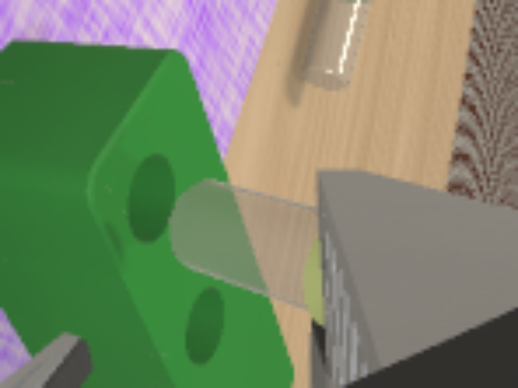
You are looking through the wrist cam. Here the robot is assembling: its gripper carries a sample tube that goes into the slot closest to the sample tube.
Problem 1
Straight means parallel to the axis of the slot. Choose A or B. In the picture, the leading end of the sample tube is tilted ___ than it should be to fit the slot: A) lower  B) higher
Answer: B
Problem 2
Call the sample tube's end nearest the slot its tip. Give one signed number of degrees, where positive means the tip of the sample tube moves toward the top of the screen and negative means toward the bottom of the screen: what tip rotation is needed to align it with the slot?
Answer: -6
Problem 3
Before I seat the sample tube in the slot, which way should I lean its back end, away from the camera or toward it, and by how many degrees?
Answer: Away from the camera, by 20 degrees.
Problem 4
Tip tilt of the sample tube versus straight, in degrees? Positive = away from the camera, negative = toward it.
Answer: +20°
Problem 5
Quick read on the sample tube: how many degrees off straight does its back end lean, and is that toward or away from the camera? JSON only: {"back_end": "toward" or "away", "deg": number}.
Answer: {"back_end": "toward", "deg": 20}
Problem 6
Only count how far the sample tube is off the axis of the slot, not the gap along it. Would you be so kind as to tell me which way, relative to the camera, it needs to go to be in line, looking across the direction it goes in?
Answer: Away from the camera
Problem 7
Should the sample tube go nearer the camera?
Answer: No
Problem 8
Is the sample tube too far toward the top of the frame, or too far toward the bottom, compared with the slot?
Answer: Too far toward the bottom
